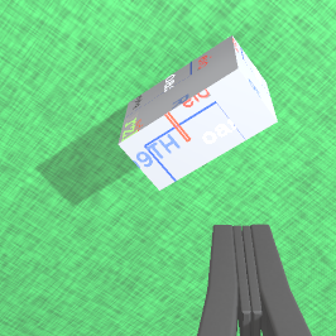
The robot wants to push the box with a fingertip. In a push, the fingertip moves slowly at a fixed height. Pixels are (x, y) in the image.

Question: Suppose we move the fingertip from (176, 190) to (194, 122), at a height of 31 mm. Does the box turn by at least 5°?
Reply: Yes
